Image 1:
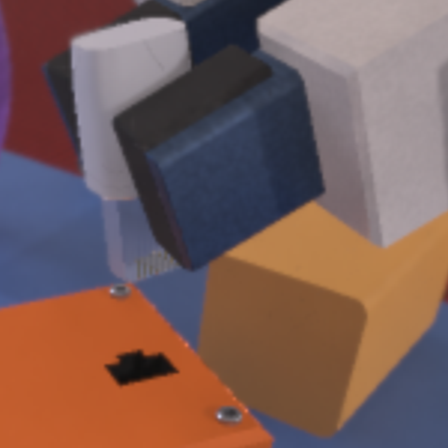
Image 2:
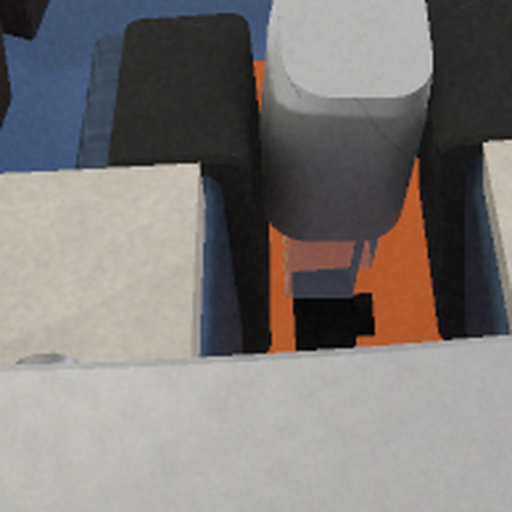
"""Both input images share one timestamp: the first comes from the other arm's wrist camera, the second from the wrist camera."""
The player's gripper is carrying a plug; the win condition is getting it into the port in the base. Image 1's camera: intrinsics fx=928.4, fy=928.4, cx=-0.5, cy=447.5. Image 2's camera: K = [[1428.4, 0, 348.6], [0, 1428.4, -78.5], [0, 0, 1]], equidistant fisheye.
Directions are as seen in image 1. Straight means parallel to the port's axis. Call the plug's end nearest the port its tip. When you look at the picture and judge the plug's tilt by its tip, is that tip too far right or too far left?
The tip is too far right.

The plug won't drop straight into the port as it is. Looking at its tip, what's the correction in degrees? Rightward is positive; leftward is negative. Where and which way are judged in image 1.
-10°

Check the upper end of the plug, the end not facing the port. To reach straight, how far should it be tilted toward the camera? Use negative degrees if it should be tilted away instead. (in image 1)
4°
